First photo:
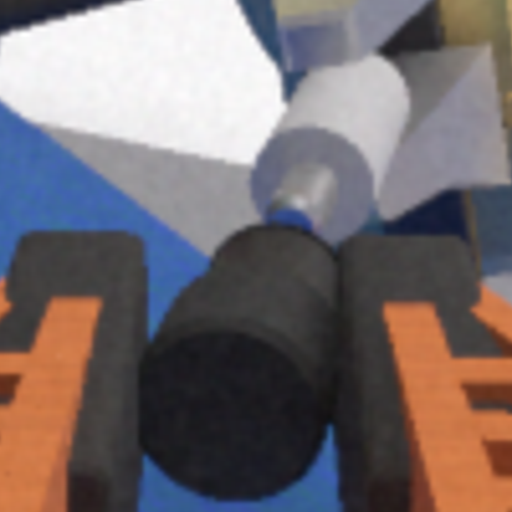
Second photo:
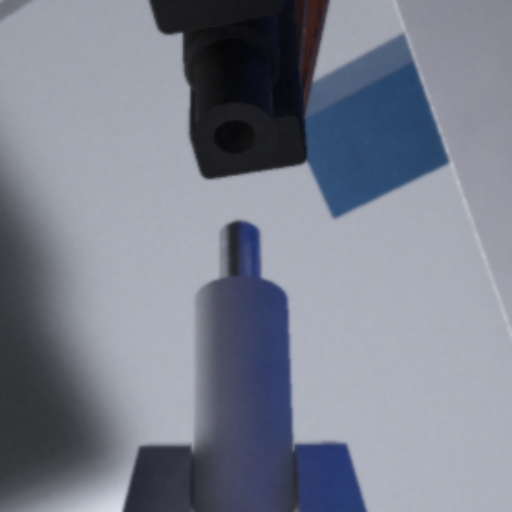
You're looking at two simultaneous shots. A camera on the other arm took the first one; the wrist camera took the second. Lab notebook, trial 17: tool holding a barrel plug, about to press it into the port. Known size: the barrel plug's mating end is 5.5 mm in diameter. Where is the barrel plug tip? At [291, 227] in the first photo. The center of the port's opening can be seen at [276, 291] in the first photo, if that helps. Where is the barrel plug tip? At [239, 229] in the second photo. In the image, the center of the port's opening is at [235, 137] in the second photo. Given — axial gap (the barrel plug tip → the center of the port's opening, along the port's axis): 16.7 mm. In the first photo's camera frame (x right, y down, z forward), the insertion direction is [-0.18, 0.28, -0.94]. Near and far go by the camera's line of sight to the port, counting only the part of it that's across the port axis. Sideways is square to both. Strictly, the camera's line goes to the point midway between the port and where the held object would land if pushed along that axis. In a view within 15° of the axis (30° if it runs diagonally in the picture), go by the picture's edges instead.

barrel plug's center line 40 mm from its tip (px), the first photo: [355, 99]
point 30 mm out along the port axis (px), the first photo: [322, 181]
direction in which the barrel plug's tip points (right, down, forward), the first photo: [-0.22, 0.31, -0.92]
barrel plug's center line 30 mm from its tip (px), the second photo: [243, 440]
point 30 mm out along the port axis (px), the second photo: [243, 321]
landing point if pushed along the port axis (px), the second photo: [235, 130]
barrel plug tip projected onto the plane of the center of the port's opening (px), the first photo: [263, 293]
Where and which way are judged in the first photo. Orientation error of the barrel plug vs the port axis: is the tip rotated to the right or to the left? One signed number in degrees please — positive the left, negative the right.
1
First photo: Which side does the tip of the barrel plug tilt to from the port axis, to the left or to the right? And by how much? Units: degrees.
left, 1°
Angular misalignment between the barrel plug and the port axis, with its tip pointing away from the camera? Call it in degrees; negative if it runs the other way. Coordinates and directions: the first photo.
2
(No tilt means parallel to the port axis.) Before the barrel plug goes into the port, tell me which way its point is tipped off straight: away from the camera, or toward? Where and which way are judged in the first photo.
Away
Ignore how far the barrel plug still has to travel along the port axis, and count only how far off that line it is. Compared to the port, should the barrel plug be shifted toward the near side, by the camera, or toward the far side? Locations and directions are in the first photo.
Toward the near side, 1 mm.
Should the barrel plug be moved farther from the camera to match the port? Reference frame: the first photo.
No
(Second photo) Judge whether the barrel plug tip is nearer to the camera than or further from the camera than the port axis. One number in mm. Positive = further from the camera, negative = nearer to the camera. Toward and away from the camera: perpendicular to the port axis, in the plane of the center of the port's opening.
-1
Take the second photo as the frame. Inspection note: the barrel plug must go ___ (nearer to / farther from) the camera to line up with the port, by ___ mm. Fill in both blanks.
Farther from, 1 mm
